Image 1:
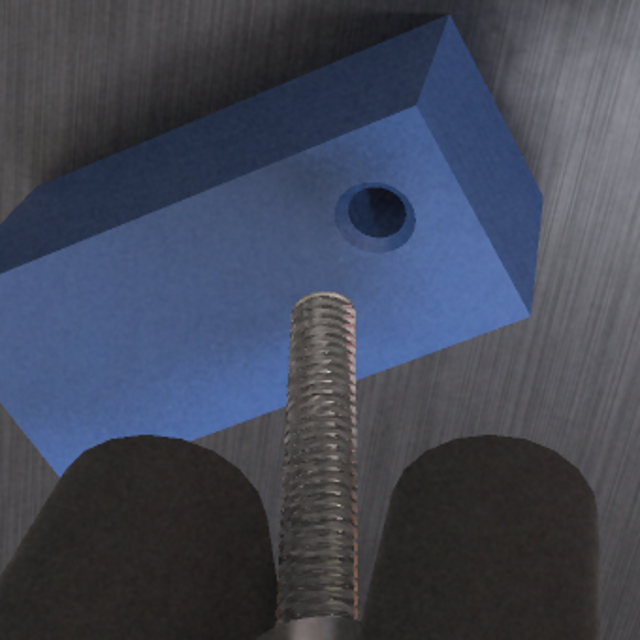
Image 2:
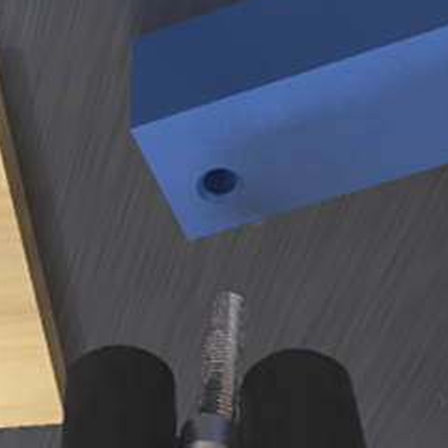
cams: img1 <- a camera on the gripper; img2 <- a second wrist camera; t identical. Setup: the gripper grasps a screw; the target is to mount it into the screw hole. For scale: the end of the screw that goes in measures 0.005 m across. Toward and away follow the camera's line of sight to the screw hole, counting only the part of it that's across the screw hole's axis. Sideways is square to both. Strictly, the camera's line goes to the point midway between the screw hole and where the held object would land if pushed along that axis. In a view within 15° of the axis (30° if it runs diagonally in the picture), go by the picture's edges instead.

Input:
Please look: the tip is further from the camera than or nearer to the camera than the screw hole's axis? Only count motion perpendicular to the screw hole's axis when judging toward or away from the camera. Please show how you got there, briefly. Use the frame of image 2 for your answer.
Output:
Image 2: tip at (230, 306), screw hole at (220, 186)
Image 1: tip at (323, 311), screw hole at (375, 218)
Let g be the gap along the axis, d the offset away from image 2's camera, and s the offset to the right in image 2
s ≈ -0.4 mm
In image 2 it looks 16.2 mm out along the axis: 0.67 g + 0.74 d = 16.2
In image 1 it looks 8.0 mm out along the axis: 0.52 g - 0.75 d + 0.42 s = 8.0
Solving: g = 20.5 mm, d = 3.3 mm
So: Further
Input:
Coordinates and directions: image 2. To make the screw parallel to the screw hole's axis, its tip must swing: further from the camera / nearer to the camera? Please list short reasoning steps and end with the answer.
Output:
Tip at (230, 306)
20 mm back along its center line: (217, 403)
If it were straight, that would be at (243, 441)
The difference has a component of 31.5 px nearer to the camera
At about 5.53 px/mm, that's 31.5 / 5.53 = 5.7 mm
Its tail end leans asin(5.7 / 20) = 17° that way, so its tip points further from the camera
So: Nearer
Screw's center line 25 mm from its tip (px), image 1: (316, 620)
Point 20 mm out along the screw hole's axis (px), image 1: (329, 342)
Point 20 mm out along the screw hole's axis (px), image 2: (230, 286)
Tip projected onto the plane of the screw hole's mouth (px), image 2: (219, 202)
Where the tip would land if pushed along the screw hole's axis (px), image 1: (372, 187)
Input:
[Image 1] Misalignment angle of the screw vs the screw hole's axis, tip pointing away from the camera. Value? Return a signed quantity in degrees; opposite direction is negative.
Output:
-11
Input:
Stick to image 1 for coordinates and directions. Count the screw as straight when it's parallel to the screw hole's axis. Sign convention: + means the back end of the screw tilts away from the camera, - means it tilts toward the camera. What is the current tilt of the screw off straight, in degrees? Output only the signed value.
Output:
+11
